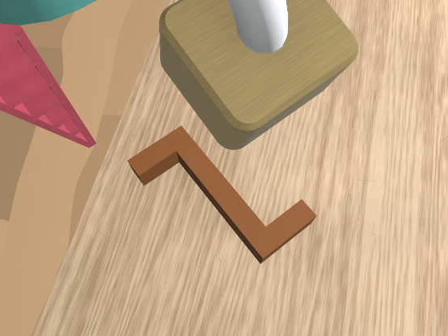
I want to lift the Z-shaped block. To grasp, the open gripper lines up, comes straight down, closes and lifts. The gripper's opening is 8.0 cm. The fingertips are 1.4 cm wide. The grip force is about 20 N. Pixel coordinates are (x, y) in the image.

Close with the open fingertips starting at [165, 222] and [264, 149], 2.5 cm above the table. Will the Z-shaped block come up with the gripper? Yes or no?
No
